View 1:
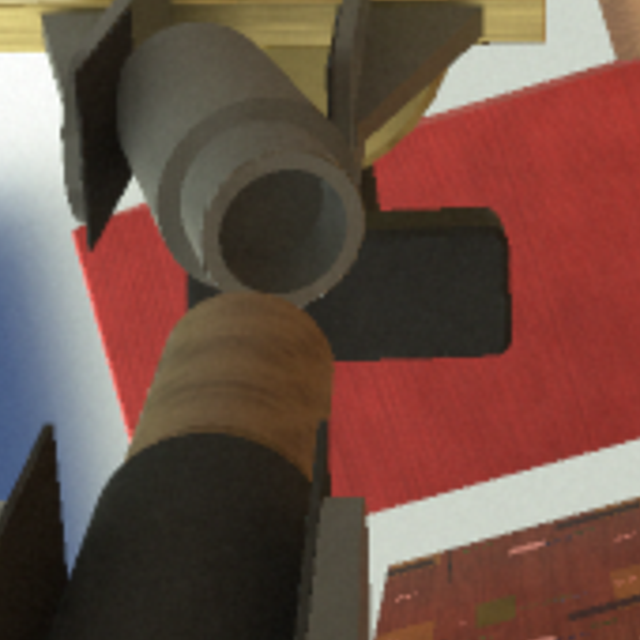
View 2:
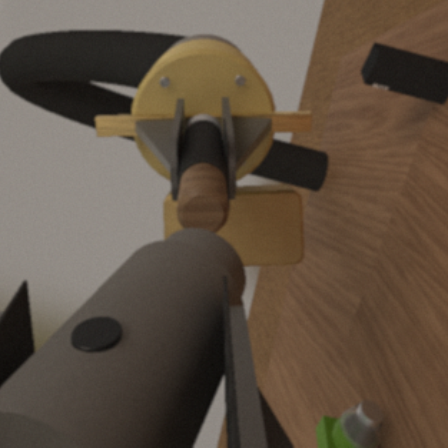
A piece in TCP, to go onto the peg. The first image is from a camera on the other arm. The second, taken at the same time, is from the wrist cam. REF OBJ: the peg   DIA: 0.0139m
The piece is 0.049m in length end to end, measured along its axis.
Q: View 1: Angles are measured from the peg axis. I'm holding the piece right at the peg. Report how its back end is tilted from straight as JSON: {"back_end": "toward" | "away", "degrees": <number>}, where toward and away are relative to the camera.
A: {"back_end": "away", "degrees": 5}

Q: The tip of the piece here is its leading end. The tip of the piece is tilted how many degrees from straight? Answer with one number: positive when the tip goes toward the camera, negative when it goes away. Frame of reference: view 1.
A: +5°

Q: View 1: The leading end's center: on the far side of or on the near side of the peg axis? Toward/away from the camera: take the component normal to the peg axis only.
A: Far side

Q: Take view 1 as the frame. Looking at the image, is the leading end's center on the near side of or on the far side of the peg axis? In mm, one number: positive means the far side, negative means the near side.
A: 3.0

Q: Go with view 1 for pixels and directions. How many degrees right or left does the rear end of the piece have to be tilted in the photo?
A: 19° right.

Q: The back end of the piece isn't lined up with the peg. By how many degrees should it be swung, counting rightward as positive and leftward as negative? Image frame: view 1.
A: +19°

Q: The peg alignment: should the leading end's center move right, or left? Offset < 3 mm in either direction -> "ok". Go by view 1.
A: ok

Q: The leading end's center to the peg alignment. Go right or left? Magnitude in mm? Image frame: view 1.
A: 0.6 mm left

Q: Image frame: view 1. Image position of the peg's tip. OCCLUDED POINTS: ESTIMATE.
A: (250, 360)

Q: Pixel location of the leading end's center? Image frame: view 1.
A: (284, 232)

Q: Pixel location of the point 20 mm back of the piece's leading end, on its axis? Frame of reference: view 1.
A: (242, 170)

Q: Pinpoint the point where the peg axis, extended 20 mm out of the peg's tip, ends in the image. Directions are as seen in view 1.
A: (273, 256)

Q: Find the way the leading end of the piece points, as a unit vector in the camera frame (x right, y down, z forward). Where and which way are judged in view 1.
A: [0.33, 0.21, -0.92]

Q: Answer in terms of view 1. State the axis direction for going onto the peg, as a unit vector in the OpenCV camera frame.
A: [-0.01, 0.24, -0.97]

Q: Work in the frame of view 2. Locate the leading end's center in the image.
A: (200, 271)

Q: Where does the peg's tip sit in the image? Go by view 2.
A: (202, 214)

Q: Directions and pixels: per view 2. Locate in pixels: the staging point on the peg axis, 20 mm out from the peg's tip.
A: (202, 252)

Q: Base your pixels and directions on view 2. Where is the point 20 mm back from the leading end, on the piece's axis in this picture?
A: (157, 335)

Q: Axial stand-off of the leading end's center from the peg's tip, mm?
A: 32.7 mm

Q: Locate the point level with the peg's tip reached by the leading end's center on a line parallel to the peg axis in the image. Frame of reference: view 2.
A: (201, 203)

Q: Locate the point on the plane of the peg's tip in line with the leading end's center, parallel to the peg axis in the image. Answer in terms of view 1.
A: (250, 394)
